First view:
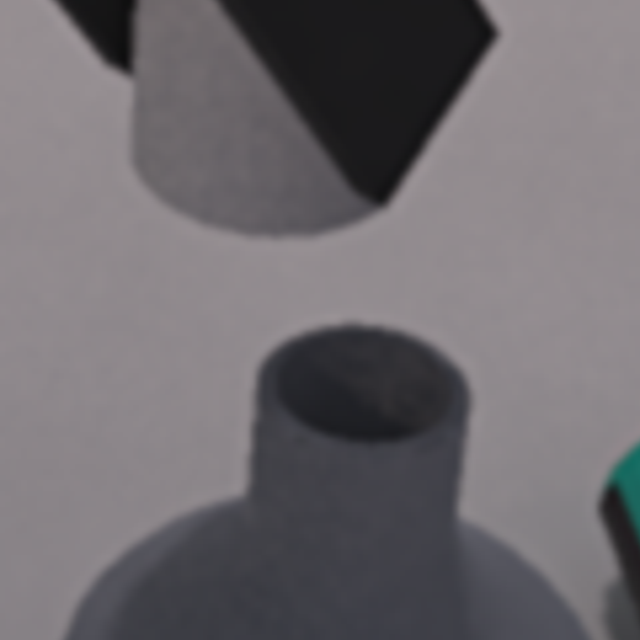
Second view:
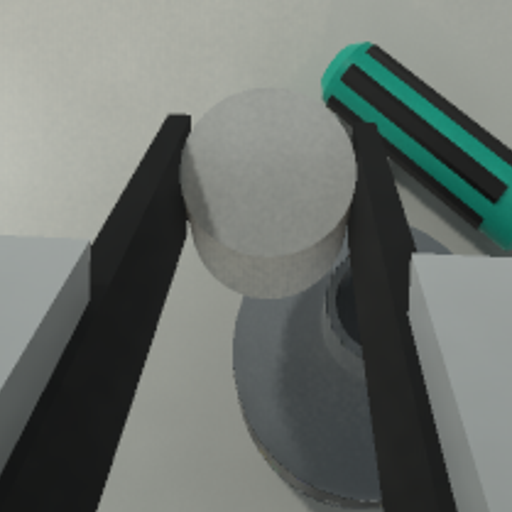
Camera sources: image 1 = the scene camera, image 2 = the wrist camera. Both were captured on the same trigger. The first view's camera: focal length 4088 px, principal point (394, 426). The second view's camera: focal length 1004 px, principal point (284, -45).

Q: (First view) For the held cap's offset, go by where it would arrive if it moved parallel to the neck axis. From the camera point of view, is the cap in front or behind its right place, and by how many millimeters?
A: Behind, 18.1 mm

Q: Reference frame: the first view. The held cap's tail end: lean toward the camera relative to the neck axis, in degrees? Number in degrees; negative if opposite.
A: 0

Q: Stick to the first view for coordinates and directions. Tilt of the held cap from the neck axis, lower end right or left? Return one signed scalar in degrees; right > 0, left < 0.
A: 0
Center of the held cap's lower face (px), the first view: (268, 158)
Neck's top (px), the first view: (364, 387)
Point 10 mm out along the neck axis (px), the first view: (373, 292)
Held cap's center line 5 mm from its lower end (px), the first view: (272, 110)
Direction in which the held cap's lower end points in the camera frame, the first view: [-0.09, 0.78, 0.62]
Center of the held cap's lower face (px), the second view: (268, 220)
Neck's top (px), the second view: (383, 302)
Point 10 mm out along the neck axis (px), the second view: (389, 286)
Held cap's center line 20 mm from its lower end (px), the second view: (268, 174)
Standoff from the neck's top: 9.7 mm
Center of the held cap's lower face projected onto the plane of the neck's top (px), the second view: (269, 238)
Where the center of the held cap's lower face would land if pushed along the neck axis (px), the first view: (261, 248)
